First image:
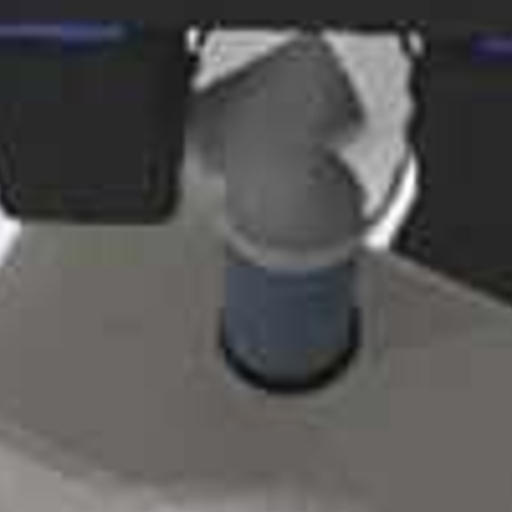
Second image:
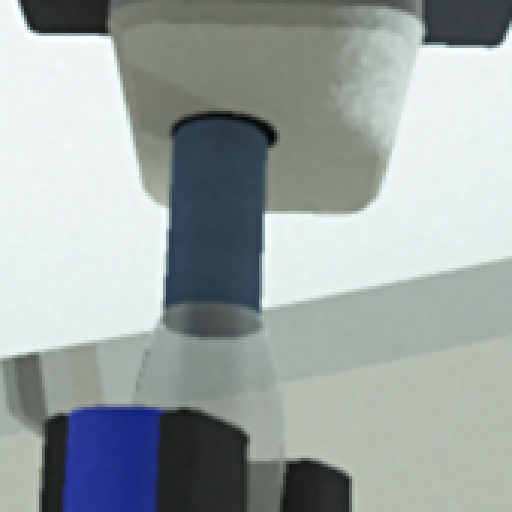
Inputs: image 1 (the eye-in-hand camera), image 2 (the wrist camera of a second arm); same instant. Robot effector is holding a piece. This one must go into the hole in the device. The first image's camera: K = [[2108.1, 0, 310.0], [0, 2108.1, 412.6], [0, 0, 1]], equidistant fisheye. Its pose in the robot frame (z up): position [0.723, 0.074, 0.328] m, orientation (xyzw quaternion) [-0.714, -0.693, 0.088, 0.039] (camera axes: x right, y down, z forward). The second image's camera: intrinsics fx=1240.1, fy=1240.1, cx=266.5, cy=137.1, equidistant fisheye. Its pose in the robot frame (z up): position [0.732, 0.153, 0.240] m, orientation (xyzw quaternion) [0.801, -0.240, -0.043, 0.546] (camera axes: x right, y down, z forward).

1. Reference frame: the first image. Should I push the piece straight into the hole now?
Yes. It's lined up and straight, so push it straight in.
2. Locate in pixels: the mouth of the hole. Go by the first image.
(289, 329)
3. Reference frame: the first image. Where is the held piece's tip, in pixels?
(286, 321)
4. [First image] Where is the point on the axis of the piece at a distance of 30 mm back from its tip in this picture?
(303, 83)
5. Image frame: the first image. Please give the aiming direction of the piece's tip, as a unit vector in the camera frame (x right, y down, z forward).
[-0.04, 0.37, 0.93]
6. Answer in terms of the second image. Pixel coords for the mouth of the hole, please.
(224, 135)
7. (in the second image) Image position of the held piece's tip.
(220, 139)
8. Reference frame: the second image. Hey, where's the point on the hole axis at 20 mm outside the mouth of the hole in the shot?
(214, 363)
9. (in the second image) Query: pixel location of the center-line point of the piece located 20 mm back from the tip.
(209, 366)
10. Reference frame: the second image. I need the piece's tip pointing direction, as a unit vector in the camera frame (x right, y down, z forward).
[0.03, -0.91, 0.42]
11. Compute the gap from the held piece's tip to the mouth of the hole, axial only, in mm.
0.2 mm
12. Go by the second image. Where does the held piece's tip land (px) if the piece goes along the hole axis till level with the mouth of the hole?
(220, 137)
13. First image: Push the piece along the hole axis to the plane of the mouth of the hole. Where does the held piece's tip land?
(286, 322)
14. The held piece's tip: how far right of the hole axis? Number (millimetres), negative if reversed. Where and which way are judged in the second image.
-0.3
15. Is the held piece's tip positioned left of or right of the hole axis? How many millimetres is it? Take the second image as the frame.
left, 0.3 mm
